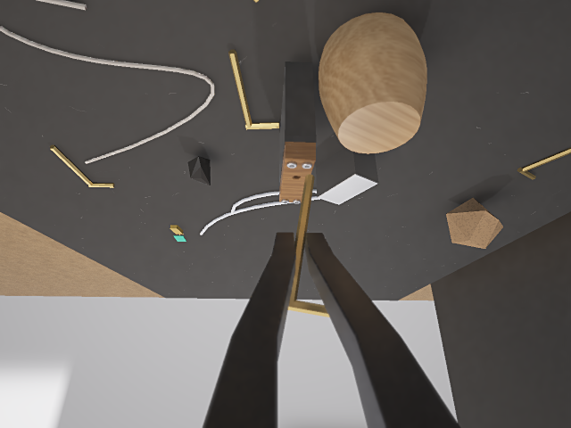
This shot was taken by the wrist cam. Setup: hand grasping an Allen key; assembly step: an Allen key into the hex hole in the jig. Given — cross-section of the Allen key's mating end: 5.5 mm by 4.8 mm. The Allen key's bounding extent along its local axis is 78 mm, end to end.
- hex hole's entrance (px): [296, 177]
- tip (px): [310, 176]
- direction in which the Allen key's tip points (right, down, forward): [0.17, -0.91, 0.38]
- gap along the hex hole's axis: 9 mm
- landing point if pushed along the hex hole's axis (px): [309, 163]

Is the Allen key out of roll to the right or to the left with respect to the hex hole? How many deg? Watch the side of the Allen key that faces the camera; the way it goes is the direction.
Can't tell exactly from this view: somewhere between 22 deg left and 28 deg right. A closer look or another angle would help.

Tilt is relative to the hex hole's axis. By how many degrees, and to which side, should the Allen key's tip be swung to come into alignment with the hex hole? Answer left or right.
8 degrees, left

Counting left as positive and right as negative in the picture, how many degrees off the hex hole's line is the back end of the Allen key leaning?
8°

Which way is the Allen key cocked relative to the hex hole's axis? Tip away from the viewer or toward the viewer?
away

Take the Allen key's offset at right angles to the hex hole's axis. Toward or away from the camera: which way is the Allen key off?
Toward the camera

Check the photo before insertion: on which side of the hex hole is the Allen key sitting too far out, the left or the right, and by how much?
The right, 8 mm

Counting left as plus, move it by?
8 mm
